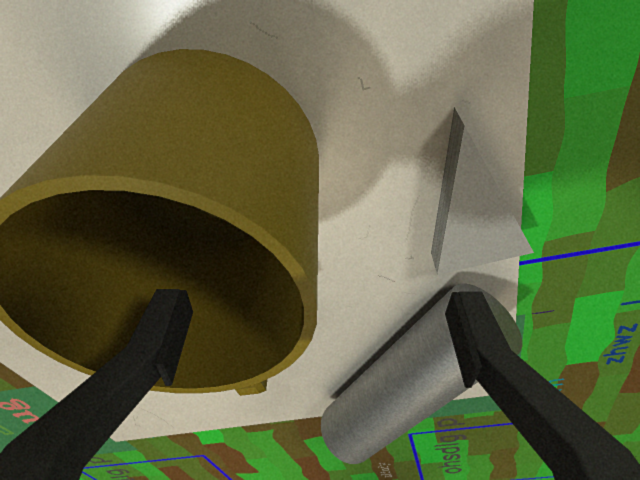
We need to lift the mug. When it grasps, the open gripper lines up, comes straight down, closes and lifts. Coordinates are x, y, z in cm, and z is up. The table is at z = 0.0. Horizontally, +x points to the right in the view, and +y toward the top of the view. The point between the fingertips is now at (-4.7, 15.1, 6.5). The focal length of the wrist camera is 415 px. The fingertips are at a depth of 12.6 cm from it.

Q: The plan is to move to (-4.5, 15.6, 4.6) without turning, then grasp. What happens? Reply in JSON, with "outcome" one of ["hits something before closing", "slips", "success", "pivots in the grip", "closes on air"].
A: {"outcome": "success"}

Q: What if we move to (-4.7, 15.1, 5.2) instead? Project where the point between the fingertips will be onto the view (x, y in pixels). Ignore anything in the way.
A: (319, 271)

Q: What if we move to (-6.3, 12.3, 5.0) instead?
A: (279, 317)

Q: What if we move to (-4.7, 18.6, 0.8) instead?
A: (319, 108)

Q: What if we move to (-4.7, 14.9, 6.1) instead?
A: (319, 296)
